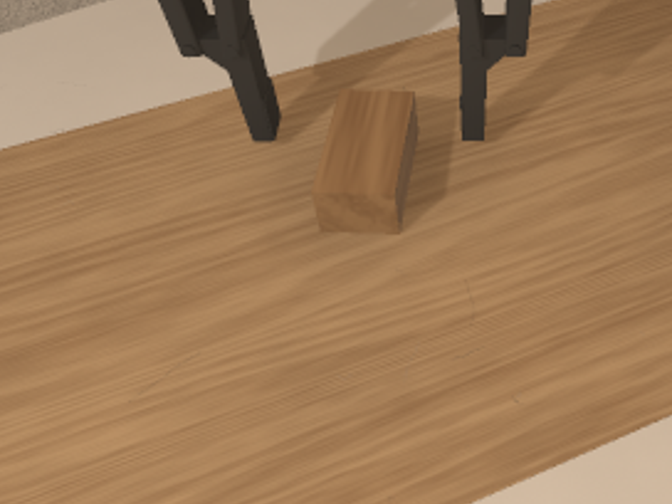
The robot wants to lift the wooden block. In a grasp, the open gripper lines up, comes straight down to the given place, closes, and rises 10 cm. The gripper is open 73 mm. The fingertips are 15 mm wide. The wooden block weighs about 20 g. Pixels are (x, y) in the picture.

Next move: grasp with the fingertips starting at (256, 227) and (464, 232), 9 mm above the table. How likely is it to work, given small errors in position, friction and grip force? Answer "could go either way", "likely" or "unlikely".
could go either way
